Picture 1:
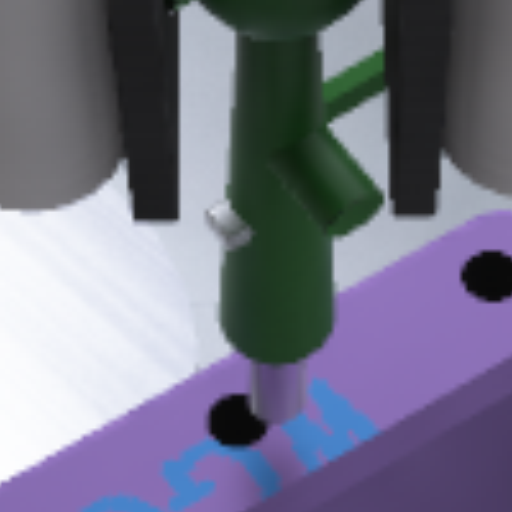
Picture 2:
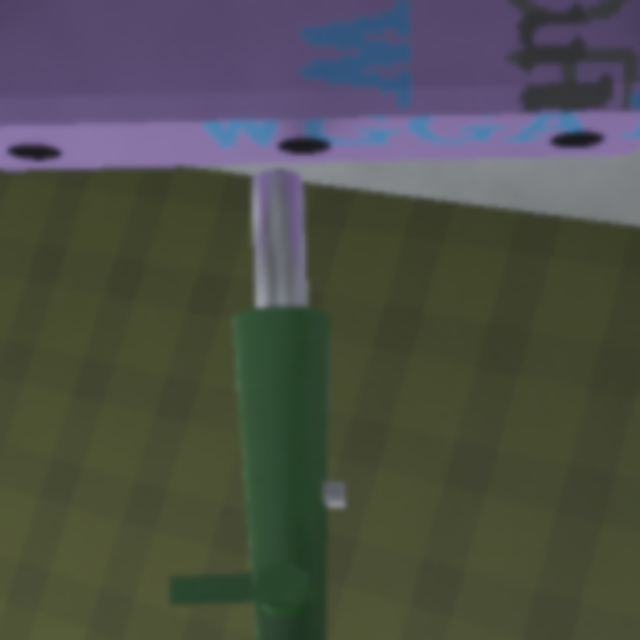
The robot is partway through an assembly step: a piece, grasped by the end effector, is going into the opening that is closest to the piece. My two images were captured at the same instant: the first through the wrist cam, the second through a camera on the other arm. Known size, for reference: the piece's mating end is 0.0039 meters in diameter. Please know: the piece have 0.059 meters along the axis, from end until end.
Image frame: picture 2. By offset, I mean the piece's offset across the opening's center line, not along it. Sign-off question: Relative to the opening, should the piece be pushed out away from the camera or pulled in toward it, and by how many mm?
Out away from the camera, 2 mm
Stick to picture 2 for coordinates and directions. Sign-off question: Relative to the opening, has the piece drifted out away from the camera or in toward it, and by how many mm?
In toward the camera, 2 mm
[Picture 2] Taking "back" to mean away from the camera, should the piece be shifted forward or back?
back
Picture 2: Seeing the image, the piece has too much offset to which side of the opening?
The left
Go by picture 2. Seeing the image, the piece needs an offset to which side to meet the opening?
The right
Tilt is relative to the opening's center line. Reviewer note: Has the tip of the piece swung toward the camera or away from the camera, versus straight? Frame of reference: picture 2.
The tip has swung 4° away from the camera.
